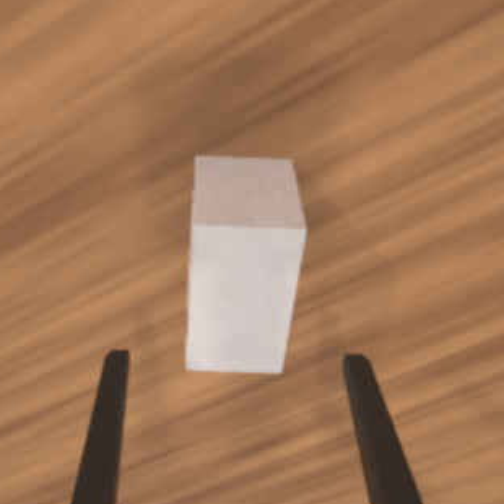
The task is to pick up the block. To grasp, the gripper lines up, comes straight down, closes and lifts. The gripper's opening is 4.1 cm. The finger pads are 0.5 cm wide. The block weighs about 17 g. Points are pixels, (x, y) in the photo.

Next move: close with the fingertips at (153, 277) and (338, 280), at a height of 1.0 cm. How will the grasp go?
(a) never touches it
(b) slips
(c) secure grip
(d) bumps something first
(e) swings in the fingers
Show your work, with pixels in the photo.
Way in: clear.
The fingers overlap it by 1.3 cm from their tips.
Width at the pads: 2.0 cm
Once gripped, the pads press on it head-on.
Weight: about 17 g
Center of mass: (238, 265), 0.5 cm horizontally from the middle of where it's gripped
The pads can hold that.
Answer: c
